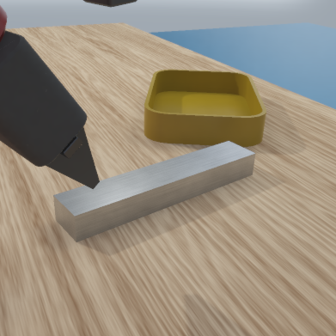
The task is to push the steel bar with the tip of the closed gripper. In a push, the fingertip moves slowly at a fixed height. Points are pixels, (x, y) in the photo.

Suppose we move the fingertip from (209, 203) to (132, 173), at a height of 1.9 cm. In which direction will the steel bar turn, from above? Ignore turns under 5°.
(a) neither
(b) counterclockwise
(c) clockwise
c
